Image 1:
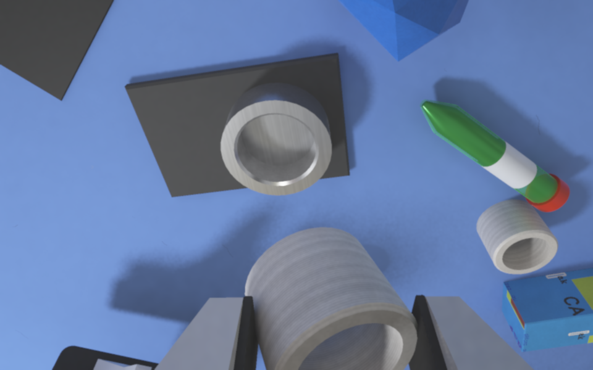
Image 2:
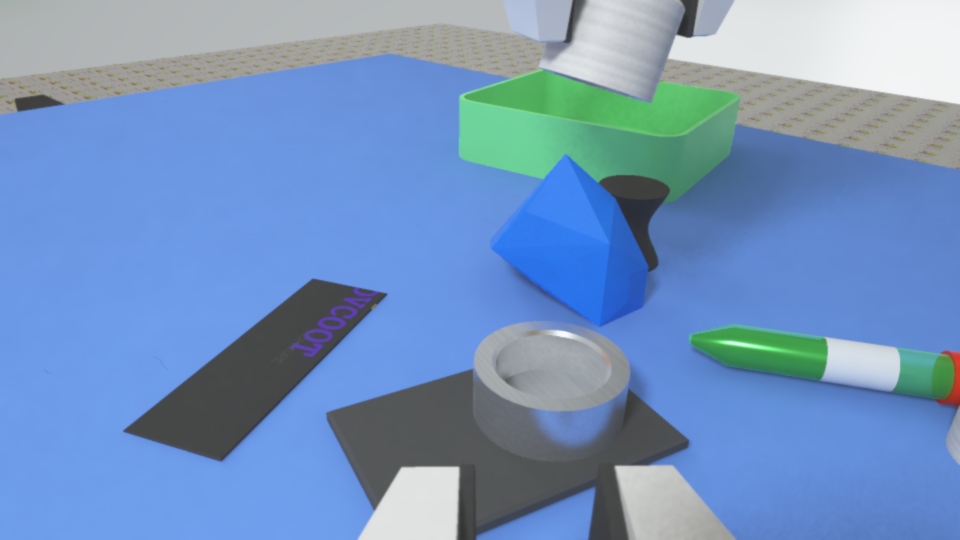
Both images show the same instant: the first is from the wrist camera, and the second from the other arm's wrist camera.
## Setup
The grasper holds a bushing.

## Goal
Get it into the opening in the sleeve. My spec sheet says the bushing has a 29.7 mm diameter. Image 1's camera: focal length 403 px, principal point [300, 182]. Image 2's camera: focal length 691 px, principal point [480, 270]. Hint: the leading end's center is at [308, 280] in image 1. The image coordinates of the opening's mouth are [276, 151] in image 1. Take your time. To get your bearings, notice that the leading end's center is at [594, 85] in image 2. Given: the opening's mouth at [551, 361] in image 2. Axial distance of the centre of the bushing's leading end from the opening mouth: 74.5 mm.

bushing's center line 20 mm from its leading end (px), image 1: [343, 350]
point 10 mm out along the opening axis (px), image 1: [275, 165]
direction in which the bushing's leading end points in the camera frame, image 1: [-0.32, -0.48, 0.82]
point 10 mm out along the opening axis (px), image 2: [554, 331]
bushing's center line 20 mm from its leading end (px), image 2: [621, 3]
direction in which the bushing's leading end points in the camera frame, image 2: [-0.29, 0.92, 0.26]
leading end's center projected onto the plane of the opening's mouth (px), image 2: [570, 335]
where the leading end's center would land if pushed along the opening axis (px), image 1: [304, 127]
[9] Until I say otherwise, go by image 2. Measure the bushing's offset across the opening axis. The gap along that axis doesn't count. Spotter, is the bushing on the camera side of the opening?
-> No
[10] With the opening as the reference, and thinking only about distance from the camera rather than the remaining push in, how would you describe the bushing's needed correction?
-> Closer to the camera
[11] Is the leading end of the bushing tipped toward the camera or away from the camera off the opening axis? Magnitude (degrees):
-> toward, 13.6 degrees
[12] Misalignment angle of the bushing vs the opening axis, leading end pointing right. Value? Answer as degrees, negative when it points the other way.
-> -13.7
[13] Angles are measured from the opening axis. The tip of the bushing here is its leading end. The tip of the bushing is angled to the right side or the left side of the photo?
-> It is angled to the left side.
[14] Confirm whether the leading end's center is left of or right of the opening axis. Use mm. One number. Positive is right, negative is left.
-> +5
